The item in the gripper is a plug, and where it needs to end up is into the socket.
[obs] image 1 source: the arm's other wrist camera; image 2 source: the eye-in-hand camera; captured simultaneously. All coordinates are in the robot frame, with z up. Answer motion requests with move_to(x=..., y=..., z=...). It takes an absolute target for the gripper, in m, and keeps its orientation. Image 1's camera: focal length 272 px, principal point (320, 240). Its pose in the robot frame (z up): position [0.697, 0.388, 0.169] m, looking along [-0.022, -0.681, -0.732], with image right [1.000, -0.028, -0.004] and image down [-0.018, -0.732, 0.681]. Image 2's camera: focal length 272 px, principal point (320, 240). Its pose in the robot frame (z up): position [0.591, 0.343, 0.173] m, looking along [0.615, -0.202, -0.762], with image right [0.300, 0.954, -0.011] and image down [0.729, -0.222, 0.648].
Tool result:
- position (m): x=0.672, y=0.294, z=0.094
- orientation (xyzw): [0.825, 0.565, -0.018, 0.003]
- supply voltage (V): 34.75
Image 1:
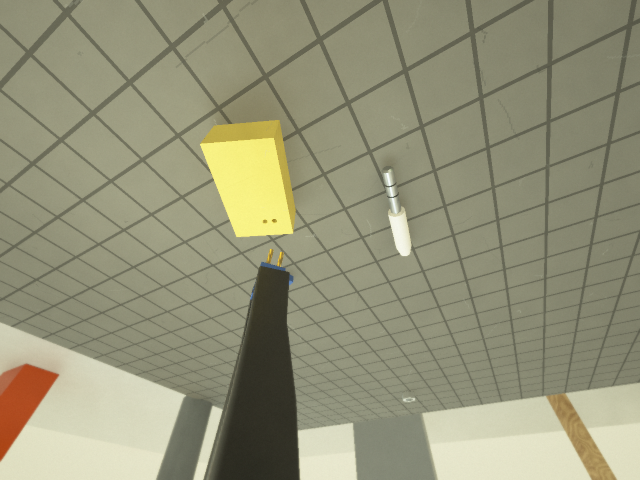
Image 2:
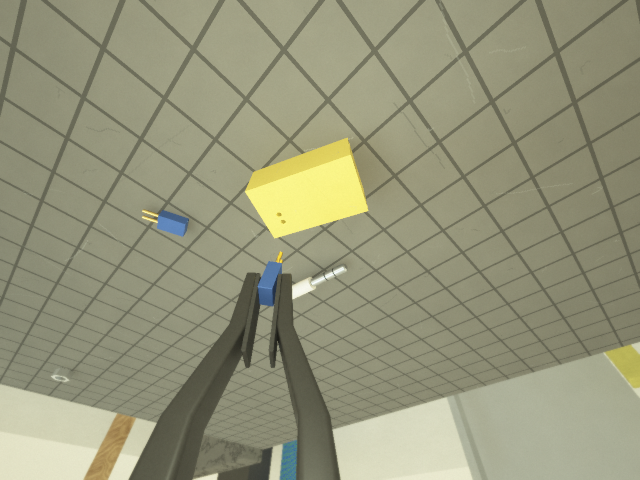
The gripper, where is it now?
x=0.672, y=0.294, z=0.094
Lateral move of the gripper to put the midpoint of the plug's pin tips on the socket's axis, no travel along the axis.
move_to(x=0.665, y=0.294, z=0.094)
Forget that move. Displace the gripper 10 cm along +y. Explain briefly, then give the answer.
Now at x=0.672, y=0.294, z=0.094
Move by x=0.000, y=0.100, z=0.000
x: 0.672 + 0.000 = 0.672
y: 0.294 + 0.100 = 0.394
z: 0.094 + 0.000 = 0.094
Answer: move_to(x=0.672, y=0.394, z=0.094)
